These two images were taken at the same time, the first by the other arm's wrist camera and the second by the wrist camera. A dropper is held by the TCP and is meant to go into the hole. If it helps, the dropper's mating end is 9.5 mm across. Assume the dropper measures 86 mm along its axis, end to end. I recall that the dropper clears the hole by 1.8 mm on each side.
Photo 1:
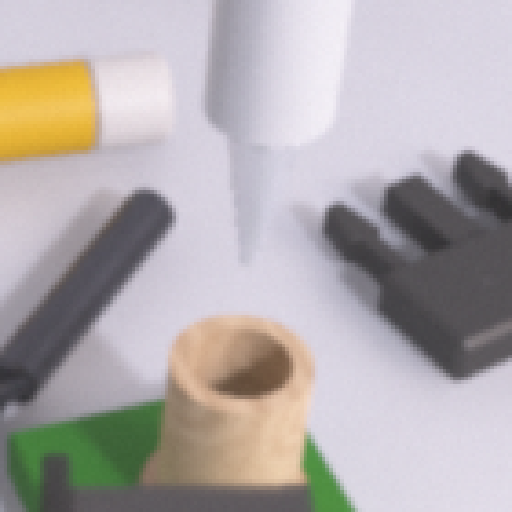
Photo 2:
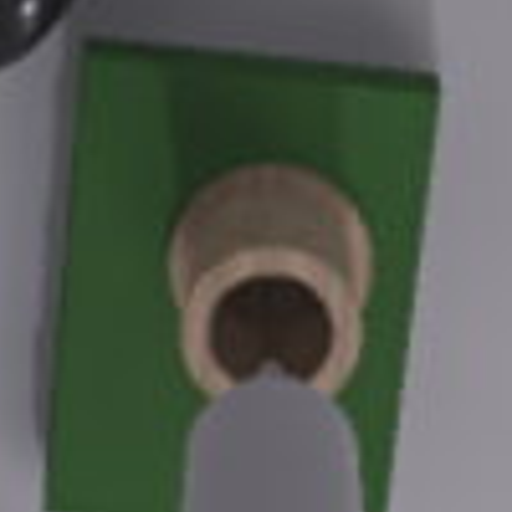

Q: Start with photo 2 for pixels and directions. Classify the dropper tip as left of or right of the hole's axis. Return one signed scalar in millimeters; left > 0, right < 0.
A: -0.1
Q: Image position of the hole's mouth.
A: [270, 334]
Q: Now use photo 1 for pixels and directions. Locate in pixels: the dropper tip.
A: [248, 261]
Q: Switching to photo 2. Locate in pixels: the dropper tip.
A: [271, 369]
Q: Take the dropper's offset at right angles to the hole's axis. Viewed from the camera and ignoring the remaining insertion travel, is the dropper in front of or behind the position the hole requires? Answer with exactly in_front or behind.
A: in_front
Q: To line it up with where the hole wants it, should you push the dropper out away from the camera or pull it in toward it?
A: Push out
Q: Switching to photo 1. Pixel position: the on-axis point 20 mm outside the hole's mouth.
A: [257, 240]
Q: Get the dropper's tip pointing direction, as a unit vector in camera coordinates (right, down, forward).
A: [0.00, 0.70, 0.71]
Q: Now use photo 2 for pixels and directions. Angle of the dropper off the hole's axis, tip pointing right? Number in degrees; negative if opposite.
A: 0
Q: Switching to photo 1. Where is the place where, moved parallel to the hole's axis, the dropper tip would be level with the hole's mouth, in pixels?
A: [236, 354]
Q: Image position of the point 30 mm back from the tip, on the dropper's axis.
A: [274, 56]
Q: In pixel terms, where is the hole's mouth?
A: [241, 362]
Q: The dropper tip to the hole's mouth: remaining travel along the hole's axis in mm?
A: 15.4 mm
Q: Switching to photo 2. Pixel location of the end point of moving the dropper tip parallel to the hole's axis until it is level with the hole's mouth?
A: [271, 319]
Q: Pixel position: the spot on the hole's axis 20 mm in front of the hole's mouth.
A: [270, 401]
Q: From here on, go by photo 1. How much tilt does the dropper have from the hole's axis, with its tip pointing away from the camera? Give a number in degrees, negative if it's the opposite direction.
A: 0
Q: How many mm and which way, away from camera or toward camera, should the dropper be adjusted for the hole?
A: 1.4 mm toward the camera.
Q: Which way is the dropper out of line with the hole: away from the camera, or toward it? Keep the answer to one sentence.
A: It is out of line away from the camera.
